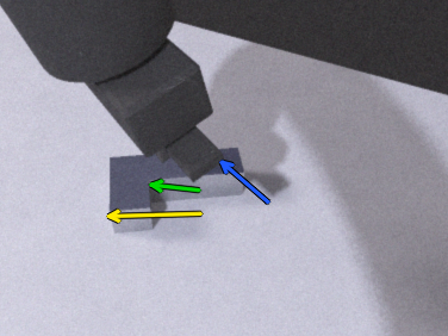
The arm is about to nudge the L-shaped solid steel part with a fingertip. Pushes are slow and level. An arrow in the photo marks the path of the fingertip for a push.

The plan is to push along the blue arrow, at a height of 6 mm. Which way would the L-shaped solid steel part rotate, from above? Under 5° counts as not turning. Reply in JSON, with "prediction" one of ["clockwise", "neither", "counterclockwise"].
{"prediction": "counterclockwise"}
